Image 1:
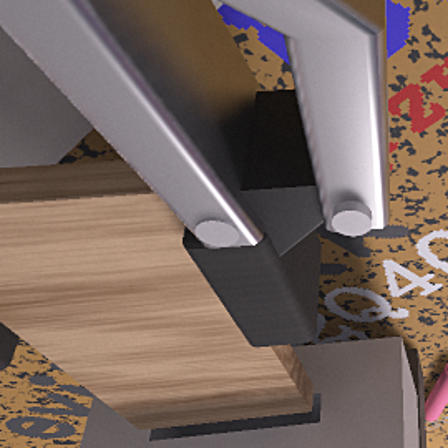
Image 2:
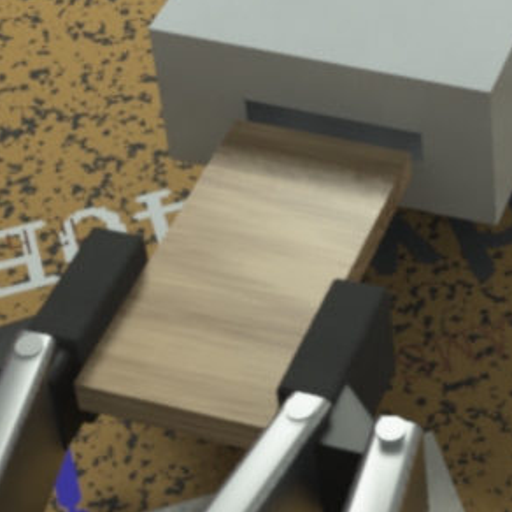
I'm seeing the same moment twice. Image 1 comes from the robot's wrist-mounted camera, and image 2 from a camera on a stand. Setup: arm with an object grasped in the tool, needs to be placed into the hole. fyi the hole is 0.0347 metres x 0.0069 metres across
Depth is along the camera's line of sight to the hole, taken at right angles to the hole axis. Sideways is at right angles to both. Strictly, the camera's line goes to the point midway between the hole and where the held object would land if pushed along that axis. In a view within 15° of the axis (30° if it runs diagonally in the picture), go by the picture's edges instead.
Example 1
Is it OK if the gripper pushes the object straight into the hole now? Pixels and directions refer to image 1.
Yes. It's lined up and straight, so slide it straight in.
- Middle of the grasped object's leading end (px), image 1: [229, 407]
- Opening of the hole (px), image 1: [237, 416]
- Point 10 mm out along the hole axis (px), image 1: [220, 396]
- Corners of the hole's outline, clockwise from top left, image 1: [155, 410], [321, 392], [320, 422], [148, 441]
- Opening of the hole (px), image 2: [333, 130]
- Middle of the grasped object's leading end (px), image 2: [323, 147]
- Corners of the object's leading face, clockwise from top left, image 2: [236, 118], [410, 152], [412, 177], [239, 142]
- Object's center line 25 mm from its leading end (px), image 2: [271, 241]
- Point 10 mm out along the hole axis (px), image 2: [313, 166]
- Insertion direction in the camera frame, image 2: [0.29, -0.58, 0.76]
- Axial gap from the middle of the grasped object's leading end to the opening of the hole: 5 mm
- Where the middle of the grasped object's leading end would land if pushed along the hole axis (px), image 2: [333, 130]
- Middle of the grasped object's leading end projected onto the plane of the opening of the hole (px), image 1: [237, 416]
